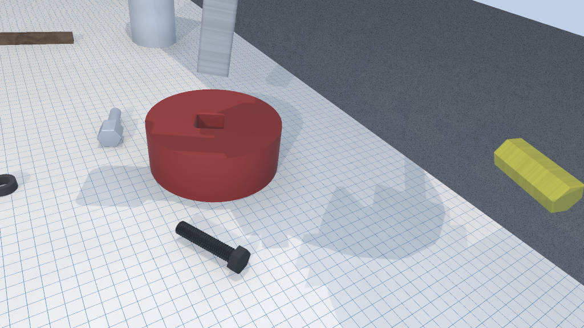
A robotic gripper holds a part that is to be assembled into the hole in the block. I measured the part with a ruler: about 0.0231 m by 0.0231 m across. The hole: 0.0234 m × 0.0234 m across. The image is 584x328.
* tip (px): [213, 71]
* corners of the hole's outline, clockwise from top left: [196, 112], [224, 114], [223, 128], [194, 127]
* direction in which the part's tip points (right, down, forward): [-0.19, 0.89, 0.41]
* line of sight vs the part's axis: 76°
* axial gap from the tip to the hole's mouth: 45 mm
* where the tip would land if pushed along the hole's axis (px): [213, 122]
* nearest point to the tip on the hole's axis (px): [209, 69]
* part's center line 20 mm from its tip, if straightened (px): [213, 45]

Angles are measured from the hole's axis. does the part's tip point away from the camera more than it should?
no

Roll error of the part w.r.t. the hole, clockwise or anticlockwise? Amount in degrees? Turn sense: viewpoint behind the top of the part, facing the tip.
0°

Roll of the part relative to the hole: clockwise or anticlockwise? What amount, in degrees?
0°

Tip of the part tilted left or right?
Left

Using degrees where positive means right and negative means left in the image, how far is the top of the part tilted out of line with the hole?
6°

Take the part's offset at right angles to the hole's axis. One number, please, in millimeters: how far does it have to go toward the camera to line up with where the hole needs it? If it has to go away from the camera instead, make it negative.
-3 mm
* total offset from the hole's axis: 4 mm
